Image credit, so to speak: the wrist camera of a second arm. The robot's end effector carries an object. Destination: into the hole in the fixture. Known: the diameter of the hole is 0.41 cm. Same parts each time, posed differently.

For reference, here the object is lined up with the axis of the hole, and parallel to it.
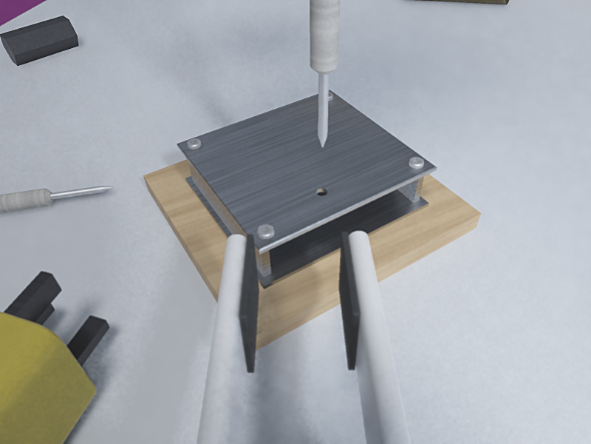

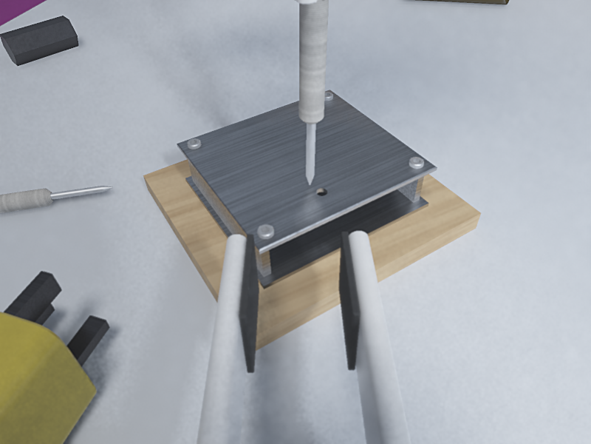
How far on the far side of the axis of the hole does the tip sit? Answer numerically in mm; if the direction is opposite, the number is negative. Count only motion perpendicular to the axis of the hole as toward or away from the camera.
3
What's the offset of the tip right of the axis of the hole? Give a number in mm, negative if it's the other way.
-4
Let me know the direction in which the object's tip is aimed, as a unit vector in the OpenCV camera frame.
[0.00, 0.72, 0.69]

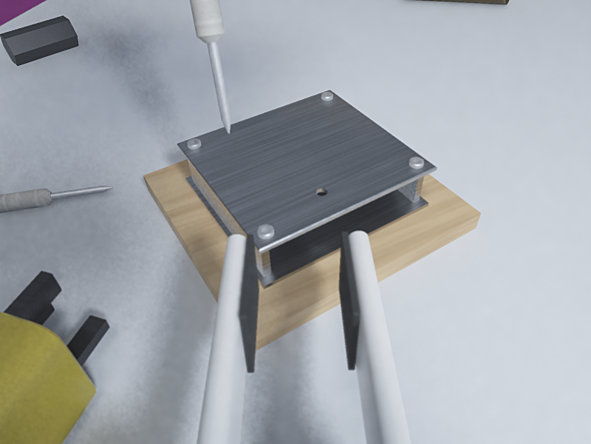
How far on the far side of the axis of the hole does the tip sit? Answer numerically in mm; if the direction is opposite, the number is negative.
-3
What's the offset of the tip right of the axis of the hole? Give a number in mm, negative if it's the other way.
-29
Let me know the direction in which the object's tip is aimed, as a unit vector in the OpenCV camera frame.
[0.12, 0.90, 0.42]

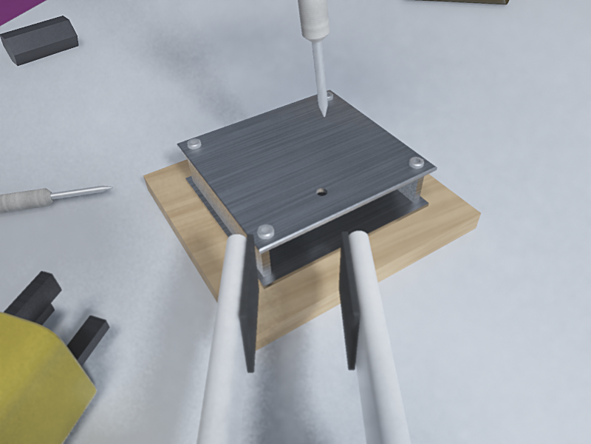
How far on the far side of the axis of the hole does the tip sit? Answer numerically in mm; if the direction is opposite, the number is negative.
7
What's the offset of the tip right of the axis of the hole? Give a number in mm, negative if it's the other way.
0
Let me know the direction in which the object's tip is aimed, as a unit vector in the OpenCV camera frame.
[0.13, 0.68, 0.72]
